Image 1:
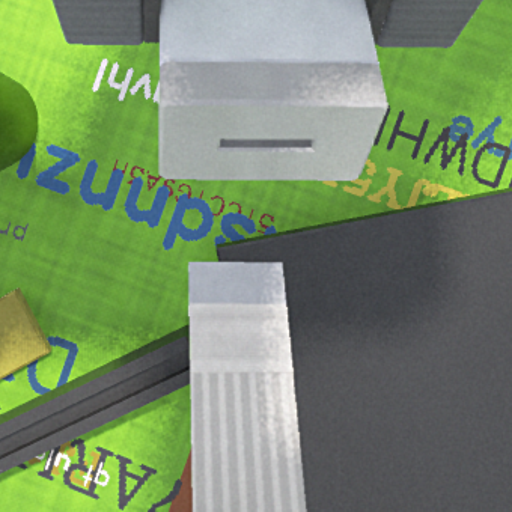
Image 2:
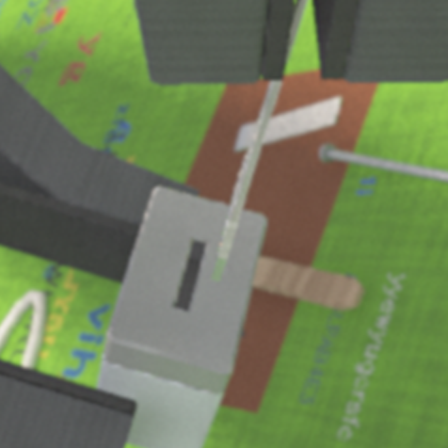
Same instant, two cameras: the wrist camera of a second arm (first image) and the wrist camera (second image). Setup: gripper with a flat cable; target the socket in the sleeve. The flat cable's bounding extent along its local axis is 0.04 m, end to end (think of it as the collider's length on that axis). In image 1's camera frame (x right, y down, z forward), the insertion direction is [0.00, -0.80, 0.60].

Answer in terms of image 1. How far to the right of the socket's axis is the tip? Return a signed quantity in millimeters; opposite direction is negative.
-4
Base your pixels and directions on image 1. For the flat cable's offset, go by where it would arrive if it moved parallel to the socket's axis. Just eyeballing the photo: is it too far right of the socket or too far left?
It's too far left.
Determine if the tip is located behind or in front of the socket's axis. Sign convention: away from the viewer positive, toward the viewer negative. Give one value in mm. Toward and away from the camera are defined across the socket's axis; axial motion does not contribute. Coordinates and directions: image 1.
2
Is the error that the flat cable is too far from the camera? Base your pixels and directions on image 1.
Yes
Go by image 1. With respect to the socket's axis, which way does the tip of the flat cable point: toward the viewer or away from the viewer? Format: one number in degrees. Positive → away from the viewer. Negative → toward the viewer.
0
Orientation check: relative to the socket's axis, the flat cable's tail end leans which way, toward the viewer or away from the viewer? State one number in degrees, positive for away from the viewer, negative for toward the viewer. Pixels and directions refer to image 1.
0
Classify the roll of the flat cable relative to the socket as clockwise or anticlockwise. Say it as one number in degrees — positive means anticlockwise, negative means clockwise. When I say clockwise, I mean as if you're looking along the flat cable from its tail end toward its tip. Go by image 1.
0
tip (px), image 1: (235, 264)
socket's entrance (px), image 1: (266, 145)
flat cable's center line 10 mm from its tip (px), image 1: (241, 373)
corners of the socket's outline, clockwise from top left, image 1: (220, 140), (314, 141), (312, 150), (219, 149)
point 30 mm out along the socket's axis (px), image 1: (298, 474)
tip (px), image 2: (224, 245)
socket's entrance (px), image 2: (191, 273)
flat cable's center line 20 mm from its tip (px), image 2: (265, 114)
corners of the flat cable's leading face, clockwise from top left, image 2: (228, 211), (237, 213), (219, 282), (210, 279)
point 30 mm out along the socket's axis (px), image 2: (243, 90)
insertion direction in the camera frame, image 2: [-0.13, 0.60, 0.79]
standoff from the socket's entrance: 12 mm
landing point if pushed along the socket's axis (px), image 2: (205, 305)
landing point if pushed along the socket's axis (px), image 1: (228, 158)
